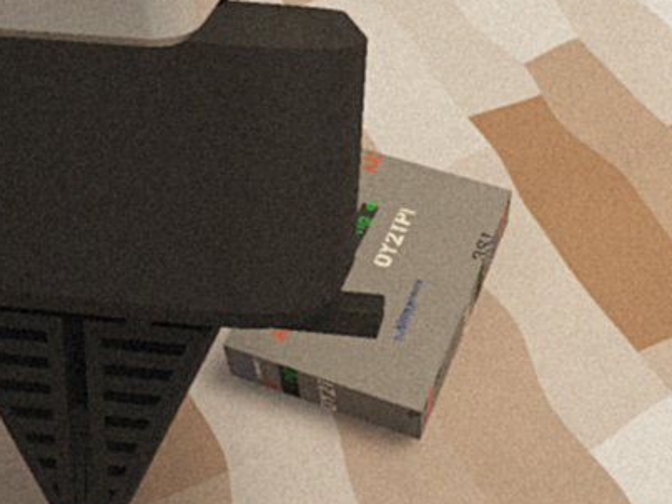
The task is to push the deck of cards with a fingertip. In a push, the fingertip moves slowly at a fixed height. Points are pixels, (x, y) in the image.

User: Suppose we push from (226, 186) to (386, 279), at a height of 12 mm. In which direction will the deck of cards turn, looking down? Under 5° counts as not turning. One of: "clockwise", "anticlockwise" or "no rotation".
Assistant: no rotation
